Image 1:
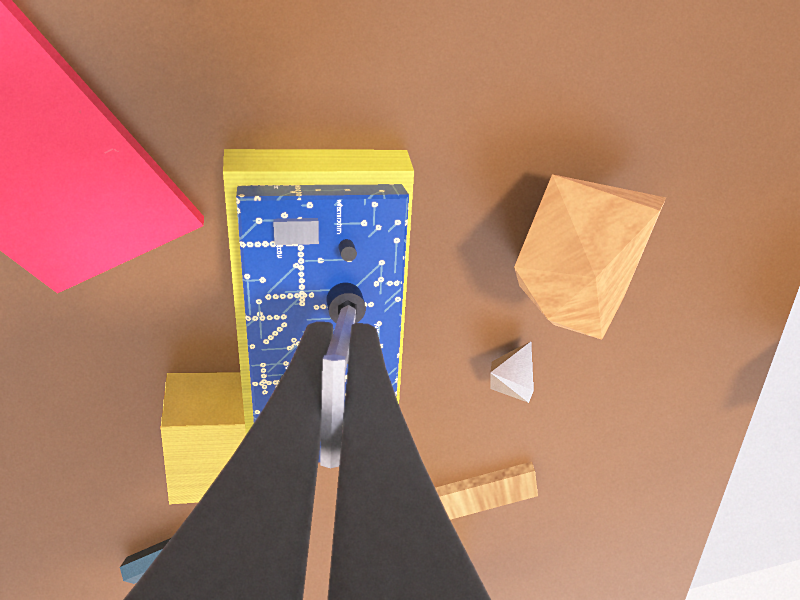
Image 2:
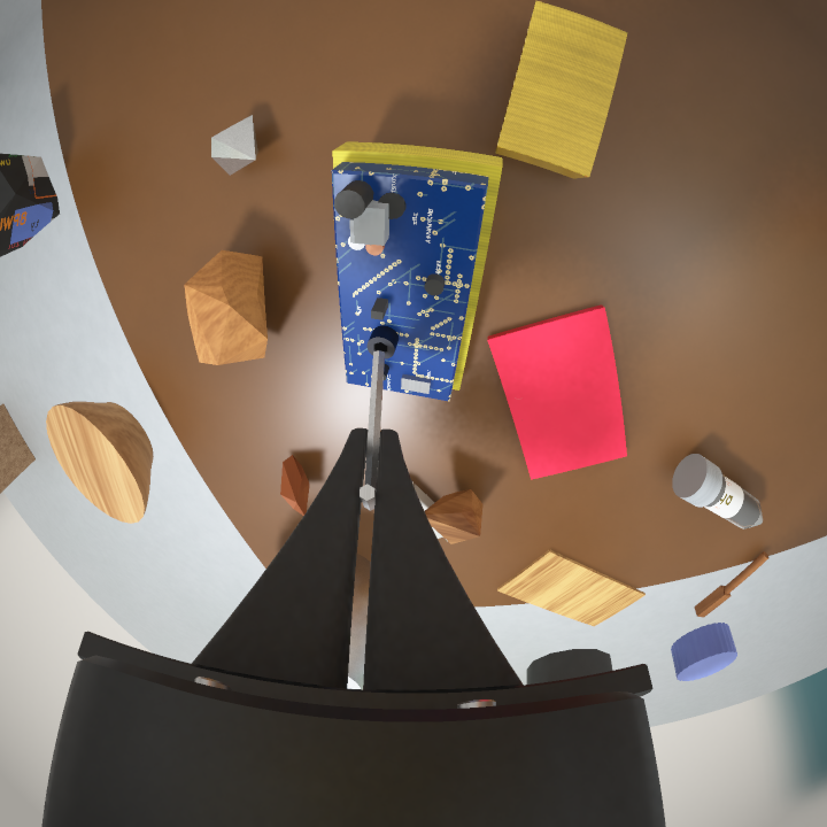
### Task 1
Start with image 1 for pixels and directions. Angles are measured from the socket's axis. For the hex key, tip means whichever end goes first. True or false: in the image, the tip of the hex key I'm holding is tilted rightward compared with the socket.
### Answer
True

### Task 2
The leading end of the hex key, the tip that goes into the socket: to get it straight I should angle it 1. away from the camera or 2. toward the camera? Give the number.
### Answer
2

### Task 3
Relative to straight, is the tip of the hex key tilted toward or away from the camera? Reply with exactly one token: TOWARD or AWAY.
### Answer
AWAY
